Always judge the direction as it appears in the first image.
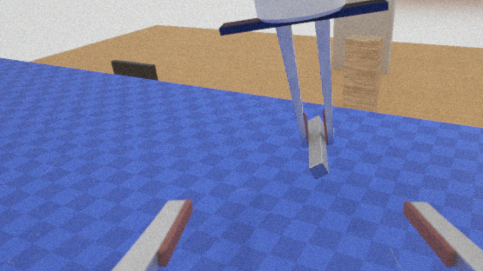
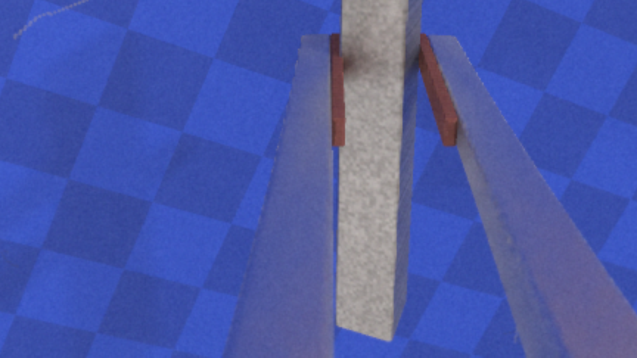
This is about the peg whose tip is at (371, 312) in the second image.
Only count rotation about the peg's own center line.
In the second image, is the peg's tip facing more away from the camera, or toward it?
Away
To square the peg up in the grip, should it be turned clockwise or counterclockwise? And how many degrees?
Clockwise, 21°
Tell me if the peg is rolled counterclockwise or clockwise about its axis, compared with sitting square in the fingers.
Counterclockwise
